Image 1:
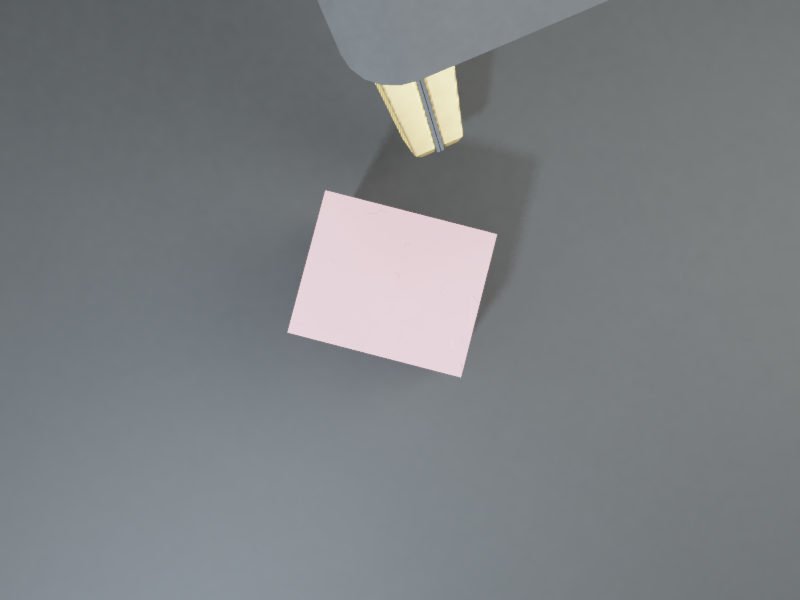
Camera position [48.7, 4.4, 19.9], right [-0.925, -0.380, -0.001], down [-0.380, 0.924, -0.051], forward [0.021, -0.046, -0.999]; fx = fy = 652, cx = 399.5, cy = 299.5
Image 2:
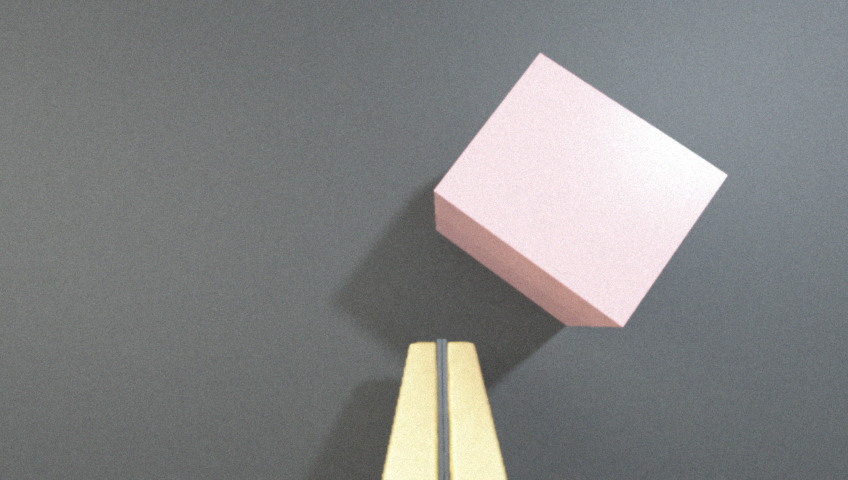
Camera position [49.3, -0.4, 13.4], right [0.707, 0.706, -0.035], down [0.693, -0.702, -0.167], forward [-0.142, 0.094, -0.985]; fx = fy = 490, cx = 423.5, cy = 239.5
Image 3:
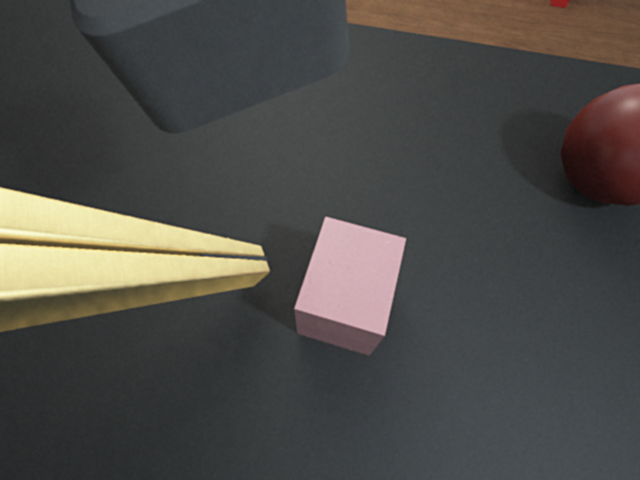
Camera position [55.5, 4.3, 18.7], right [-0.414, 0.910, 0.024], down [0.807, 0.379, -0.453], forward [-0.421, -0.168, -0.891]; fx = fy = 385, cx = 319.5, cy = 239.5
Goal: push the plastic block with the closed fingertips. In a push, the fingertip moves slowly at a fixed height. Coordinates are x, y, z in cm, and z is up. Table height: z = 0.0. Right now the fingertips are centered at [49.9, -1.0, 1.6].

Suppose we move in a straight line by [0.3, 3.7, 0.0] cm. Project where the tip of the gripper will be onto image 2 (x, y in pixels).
[560, 256]

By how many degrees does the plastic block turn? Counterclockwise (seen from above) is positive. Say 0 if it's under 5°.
26

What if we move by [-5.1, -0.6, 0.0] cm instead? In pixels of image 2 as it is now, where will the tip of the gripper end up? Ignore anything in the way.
[278, 226]
